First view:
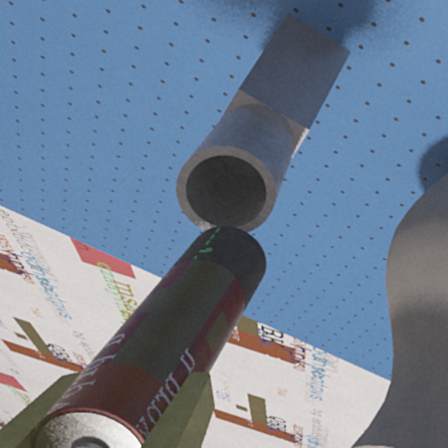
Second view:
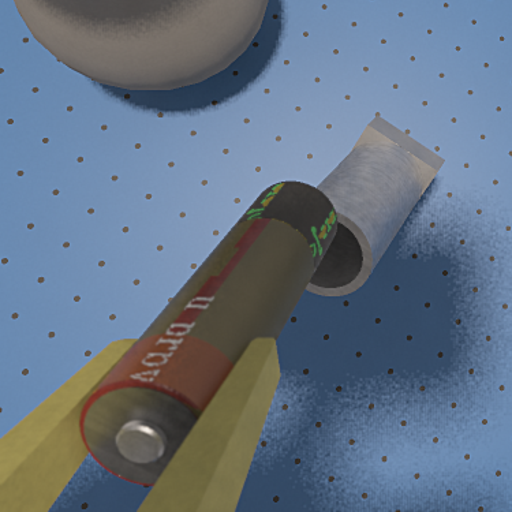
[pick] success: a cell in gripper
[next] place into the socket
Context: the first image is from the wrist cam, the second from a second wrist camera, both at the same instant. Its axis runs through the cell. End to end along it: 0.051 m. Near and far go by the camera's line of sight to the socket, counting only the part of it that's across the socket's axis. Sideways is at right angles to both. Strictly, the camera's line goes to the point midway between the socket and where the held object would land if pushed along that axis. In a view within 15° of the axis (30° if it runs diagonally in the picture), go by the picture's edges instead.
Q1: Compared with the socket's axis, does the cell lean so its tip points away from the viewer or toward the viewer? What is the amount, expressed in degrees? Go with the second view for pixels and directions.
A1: Away, 5°

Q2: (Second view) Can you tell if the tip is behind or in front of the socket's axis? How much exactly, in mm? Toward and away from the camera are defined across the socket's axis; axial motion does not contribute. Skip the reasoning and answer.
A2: In front, 8 mm

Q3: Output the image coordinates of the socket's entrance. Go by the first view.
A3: [226, 192]

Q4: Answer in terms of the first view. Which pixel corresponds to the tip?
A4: [229, 259]

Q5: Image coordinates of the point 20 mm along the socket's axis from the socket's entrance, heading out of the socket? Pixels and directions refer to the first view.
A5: [201, 236]

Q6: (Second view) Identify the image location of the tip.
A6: [296, 218]

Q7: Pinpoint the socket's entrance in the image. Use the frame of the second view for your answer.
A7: [323, 253]

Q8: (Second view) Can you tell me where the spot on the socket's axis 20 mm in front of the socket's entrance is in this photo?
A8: [272, 317]

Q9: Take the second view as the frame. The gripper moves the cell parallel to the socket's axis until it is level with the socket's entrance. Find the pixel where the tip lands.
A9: [313, 199]

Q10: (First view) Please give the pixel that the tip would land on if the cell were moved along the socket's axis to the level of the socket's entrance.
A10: [236, 243]
